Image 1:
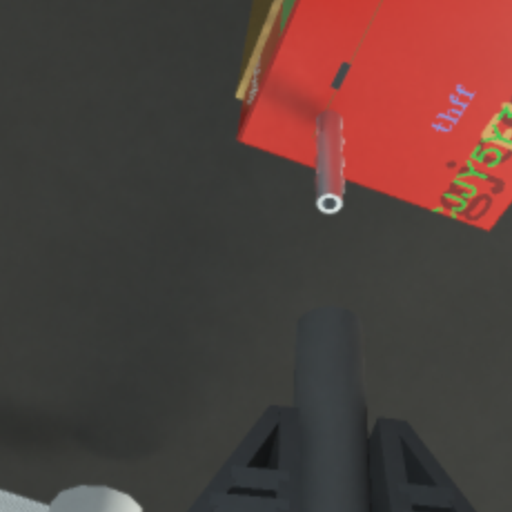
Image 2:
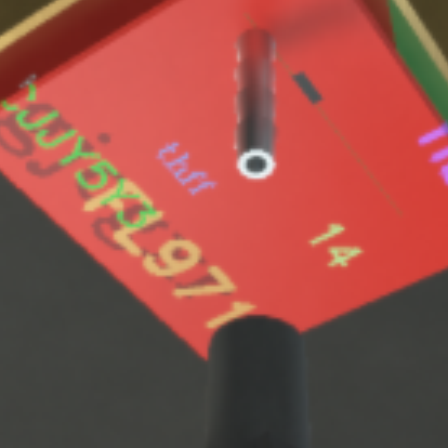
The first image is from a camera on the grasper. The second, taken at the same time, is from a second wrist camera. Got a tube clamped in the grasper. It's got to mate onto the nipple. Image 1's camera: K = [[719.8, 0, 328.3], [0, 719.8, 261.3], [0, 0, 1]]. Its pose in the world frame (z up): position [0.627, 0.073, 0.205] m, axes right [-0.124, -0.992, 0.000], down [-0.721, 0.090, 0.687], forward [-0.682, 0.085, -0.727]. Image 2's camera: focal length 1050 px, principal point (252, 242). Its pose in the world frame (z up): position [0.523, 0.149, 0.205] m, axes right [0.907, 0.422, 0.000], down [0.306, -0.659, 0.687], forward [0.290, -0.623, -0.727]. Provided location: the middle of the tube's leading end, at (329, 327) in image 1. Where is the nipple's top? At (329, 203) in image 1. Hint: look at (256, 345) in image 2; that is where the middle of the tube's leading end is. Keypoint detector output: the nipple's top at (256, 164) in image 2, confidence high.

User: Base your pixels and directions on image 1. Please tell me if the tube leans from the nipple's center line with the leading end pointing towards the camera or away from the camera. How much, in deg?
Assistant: 0°
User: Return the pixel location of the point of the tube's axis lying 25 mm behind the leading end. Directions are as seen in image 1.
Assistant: (329, 499)
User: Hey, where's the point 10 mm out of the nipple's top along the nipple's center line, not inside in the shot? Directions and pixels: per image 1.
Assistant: (329, 245)
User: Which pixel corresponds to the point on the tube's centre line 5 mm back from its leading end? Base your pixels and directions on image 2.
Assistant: (257, 387)
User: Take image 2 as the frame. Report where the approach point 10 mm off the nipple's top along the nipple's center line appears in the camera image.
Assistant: (256, 225)
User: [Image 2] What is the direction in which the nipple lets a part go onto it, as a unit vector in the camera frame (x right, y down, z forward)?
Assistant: [0.00, -0.69, 0.73]
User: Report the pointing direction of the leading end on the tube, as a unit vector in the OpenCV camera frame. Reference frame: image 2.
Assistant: [0.00, -0.69, 0.73]
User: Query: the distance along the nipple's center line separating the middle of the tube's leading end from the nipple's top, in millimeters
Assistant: 26.5 mm
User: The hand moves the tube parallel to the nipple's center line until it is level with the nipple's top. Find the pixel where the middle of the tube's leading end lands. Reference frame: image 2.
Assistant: (256, 164)
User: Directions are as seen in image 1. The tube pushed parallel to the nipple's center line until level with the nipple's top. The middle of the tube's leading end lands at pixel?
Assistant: (329, 203)
